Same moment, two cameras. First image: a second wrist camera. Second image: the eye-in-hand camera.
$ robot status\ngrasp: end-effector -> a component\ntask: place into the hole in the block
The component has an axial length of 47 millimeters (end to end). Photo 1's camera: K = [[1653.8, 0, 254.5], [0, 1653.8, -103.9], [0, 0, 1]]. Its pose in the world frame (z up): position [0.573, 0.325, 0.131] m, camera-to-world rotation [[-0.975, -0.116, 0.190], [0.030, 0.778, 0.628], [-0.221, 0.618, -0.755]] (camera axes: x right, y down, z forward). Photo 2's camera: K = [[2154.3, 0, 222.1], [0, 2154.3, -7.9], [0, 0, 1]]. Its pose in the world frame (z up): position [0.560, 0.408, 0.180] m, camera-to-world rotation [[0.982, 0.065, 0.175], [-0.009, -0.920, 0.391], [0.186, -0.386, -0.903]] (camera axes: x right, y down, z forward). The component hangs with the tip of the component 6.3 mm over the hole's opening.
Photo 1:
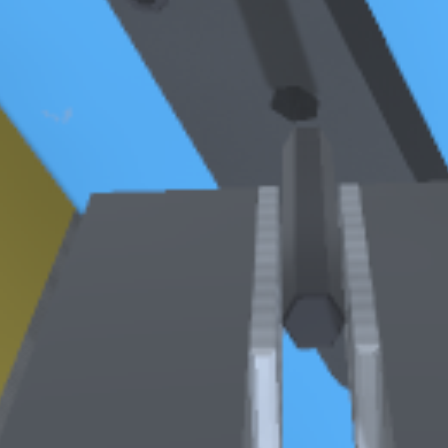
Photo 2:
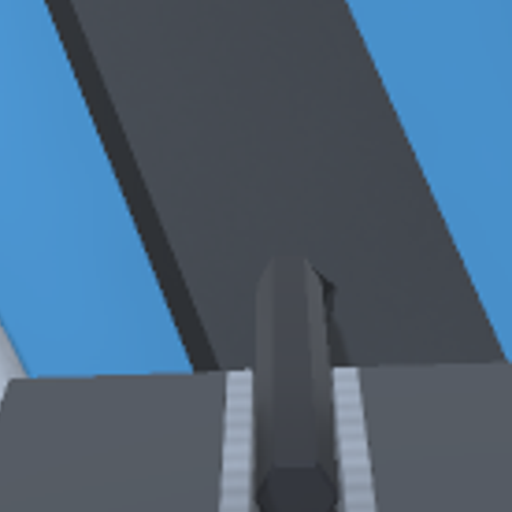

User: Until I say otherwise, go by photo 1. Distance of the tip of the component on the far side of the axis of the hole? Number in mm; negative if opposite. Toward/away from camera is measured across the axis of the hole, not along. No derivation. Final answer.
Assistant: -1.0

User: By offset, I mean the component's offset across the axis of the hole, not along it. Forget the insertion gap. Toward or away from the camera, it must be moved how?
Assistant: Away from the camera

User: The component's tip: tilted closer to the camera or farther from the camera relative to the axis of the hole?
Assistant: Farther

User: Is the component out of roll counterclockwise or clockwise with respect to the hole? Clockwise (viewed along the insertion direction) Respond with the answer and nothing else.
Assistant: Clockwise

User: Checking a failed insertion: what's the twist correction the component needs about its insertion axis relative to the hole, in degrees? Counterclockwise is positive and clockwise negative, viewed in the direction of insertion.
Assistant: 18°

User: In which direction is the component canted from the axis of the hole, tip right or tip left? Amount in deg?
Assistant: Left, 5 degrees

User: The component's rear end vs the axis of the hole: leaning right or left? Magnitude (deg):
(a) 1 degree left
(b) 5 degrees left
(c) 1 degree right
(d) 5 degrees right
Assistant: d
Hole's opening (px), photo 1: x=294, y=103
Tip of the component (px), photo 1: x=307, y=146
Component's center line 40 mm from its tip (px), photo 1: x=312, y=289
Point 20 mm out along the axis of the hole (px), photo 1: x=253, y=247
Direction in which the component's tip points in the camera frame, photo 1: [0.02, -0.14, 0.99]
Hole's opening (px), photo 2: x=304, y=298
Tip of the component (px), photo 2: x=289, y=282
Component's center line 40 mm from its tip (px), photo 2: x=295, y=457
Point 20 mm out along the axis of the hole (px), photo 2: x=362, y=229
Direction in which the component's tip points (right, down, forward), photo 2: [0.02, -0.14, 0.99]
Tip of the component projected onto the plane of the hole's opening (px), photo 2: x=272, y=302
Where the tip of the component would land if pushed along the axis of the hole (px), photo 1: x=318, y=103

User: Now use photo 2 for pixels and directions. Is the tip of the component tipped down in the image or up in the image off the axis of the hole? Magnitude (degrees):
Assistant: Up, 31 degrees

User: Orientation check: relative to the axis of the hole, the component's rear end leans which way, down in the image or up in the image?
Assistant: Down

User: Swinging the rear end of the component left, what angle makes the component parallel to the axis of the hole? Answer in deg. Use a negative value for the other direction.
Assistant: -10

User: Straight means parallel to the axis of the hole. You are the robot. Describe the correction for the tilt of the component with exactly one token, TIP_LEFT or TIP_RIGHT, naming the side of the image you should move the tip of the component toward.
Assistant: TIP_LEFT
